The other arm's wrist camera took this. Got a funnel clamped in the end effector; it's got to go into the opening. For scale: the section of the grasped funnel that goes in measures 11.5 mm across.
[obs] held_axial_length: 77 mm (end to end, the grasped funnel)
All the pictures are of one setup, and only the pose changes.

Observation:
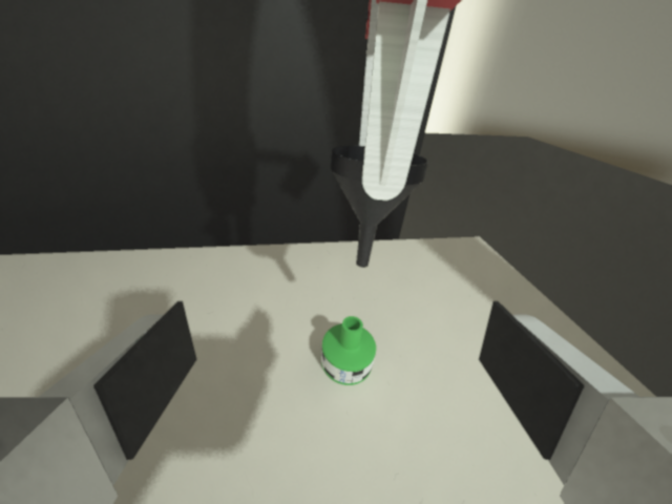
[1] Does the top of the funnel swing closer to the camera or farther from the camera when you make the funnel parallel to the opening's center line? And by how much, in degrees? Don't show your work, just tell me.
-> Closer, 5 deg
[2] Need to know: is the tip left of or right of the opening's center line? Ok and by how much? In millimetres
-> Left, 0.3 mm
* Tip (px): (362, 264)
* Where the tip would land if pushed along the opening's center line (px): (352, 321)

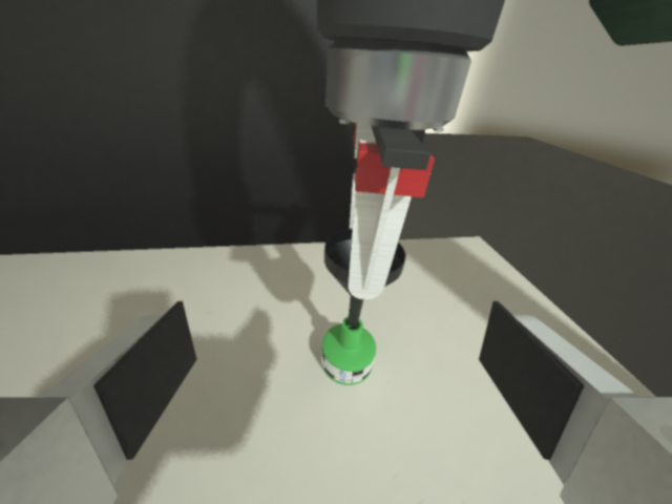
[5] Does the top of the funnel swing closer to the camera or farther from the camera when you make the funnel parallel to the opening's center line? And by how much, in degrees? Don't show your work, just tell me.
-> 0 deg
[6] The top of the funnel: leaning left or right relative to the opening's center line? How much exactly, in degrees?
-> 0 deg
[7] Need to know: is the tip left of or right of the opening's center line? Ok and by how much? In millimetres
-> 0.0 mm
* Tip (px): (352, 322)
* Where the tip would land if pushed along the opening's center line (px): (352, 324)

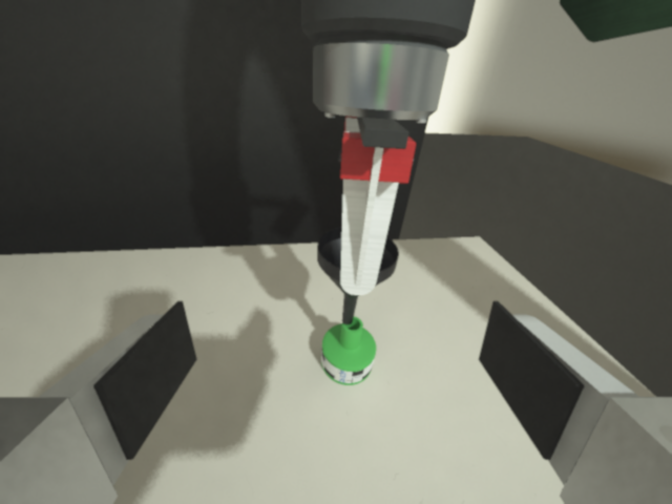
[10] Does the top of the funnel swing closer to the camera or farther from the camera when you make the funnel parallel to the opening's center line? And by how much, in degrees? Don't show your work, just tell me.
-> 0 deg
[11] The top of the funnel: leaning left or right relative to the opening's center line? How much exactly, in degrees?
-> 0 deg
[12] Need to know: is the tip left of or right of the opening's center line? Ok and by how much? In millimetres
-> Left, 4.9 mm
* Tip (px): (347, 320)
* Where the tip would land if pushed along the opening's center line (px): (347, 322)
